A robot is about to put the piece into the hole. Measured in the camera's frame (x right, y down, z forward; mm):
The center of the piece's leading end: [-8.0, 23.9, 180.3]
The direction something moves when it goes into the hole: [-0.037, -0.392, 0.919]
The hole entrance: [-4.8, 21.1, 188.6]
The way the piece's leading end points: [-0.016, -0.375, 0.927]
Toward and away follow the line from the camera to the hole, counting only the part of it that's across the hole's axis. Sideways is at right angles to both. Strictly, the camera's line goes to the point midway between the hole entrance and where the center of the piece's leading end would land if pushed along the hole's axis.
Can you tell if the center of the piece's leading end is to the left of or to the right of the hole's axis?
Left
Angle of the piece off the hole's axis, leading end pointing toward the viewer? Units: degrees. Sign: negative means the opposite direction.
-1
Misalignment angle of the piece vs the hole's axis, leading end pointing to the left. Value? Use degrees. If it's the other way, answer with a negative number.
-1
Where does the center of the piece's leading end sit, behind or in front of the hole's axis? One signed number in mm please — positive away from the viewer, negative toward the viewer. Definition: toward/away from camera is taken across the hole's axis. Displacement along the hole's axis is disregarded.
-1
